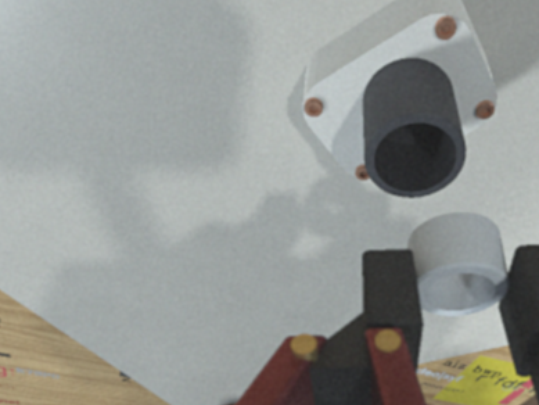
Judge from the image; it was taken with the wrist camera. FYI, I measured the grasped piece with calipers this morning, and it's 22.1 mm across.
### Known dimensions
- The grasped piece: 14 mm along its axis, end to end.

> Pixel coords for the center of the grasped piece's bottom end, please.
[453, 242]
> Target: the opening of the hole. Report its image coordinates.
[415, 159]
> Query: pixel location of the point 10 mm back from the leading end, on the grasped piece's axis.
[457, 277]
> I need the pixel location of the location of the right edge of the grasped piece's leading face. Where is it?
[500, 236]
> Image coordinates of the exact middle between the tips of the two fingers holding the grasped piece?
[458, 280]
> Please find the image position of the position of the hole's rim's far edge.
[420, 191]
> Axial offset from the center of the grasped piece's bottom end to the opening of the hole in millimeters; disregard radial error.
33.2 mm
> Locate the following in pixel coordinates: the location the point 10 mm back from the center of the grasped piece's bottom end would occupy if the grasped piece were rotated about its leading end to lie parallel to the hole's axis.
[458, 274]
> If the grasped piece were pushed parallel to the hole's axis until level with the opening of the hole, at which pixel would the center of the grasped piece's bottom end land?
[438, 156]
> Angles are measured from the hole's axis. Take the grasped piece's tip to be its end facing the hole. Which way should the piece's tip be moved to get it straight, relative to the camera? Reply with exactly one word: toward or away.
away
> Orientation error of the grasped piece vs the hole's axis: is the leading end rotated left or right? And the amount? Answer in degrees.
right, 2°
